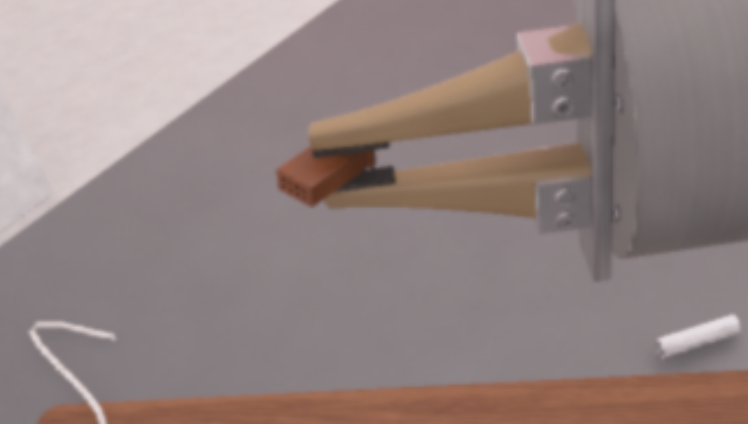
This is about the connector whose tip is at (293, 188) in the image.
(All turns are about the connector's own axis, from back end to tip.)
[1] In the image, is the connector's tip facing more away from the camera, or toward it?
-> toward
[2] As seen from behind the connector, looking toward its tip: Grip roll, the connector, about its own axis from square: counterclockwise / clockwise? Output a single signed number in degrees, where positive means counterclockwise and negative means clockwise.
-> 12
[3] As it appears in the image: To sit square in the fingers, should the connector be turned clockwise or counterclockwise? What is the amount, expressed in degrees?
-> 12 deg counterclockwise
